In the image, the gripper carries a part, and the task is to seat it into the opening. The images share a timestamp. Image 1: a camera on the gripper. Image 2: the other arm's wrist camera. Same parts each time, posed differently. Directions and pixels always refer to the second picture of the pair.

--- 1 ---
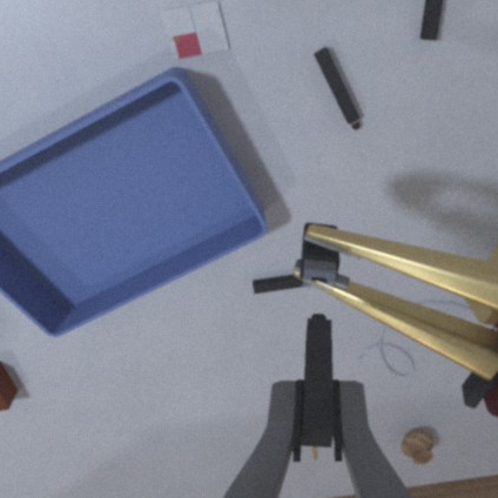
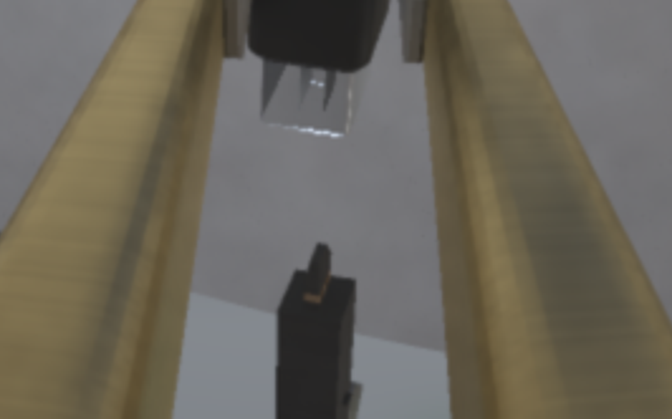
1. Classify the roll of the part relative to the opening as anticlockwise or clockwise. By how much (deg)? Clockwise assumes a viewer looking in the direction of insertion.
1.9° anticlockwise
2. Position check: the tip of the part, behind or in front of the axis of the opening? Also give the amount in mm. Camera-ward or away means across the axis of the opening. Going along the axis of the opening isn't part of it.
0.2 mm in front
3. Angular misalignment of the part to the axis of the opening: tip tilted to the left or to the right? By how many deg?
1.7° left

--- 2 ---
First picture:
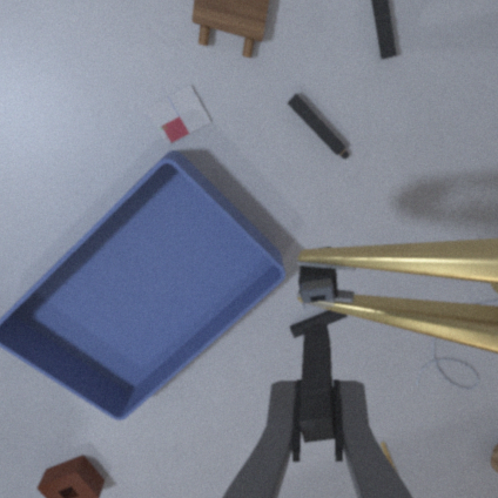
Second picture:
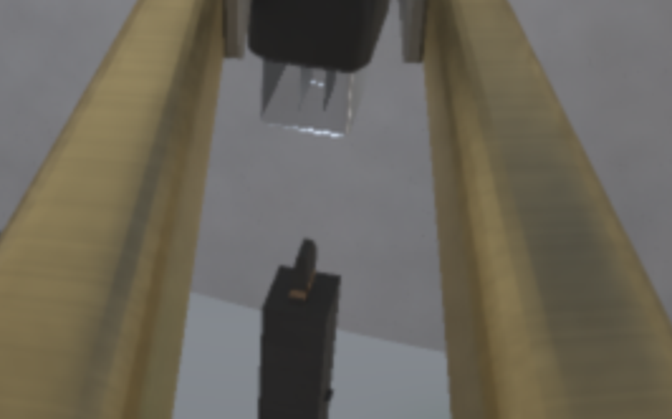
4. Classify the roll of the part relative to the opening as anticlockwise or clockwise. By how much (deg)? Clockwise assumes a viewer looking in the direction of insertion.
0.0°
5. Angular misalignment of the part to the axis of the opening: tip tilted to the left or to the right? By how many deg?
0.1° right

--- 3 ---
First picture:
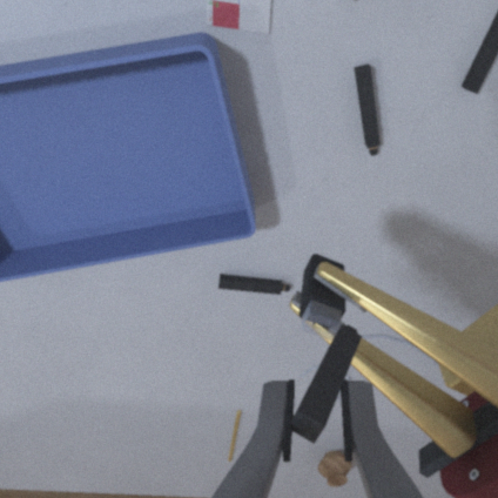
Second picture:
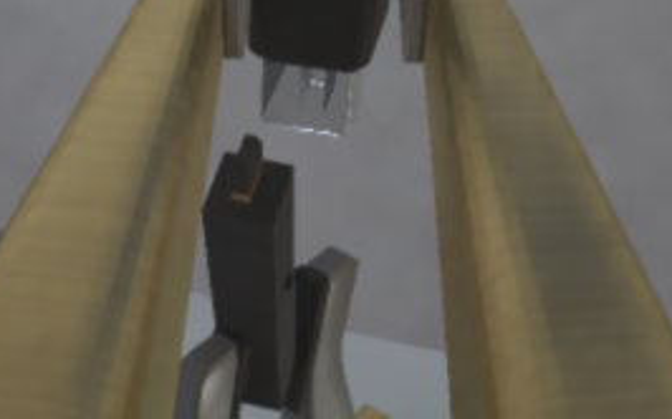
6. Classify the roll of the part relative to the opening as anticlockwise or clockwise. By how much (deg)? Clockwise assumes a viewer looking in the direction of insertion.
0.7° anticlockwise
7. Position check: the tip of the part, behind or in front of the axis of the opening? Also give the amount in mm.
8.4 mm in front
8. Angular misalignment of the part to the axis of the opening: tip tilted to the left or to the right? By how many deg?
2.3° left

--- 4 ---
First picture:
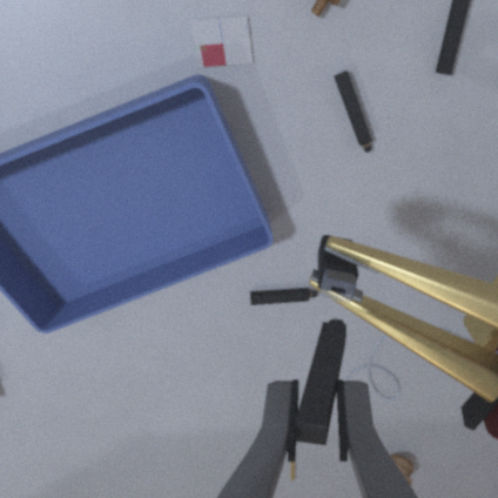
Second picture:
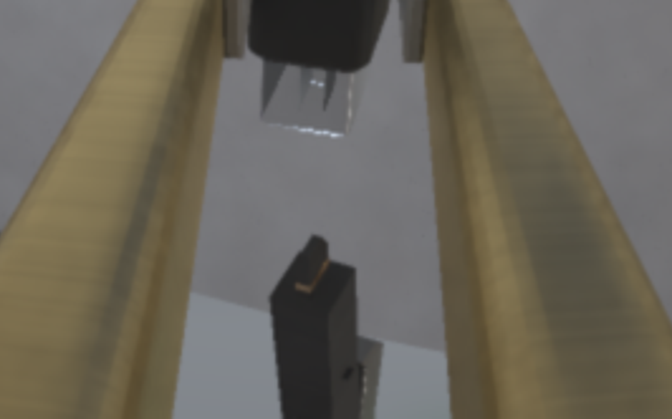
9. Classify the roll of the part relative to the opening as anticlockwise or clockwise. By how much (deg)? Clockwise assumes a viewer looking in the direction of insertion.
12.2° anticlockwise
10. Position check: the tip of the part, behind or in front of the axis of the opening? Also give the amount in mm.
1.3 mm behind
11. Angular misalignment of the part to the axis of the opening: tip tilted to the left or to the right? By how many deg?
4.5° left

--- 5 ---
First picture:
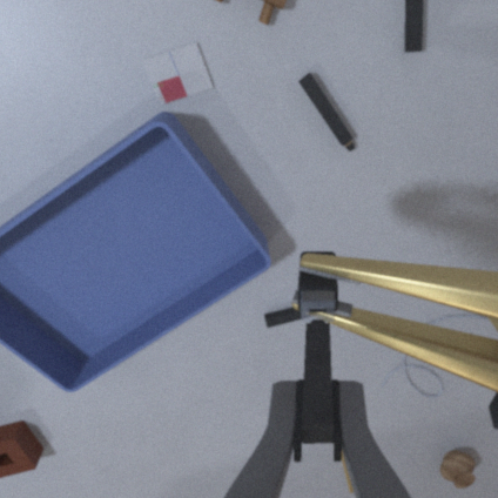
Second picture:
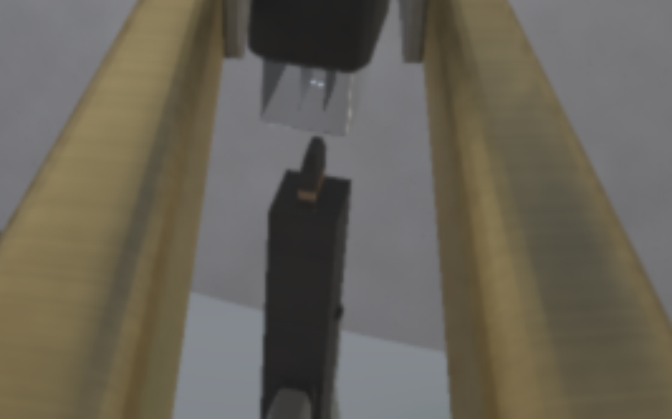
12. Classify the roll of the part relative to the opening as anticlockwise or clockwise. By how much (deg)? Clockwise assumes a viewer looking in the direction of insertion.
0.0°
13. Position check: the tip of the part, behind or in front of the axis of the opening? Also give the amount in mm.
0.0 mm
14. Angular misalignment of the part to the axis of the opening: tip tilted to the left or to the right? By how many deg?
0.0°
